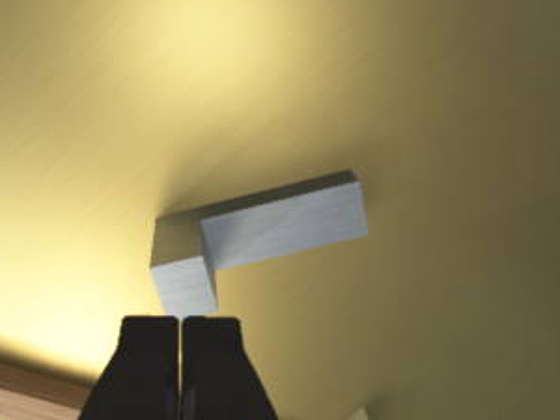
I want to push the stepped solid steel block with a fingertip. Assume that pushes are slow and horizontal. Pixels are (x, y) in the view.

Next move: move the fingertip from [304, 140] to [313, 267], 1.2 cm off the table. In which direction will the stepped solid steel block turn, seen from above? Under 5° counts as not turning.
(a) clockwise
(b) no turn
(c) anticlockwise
a
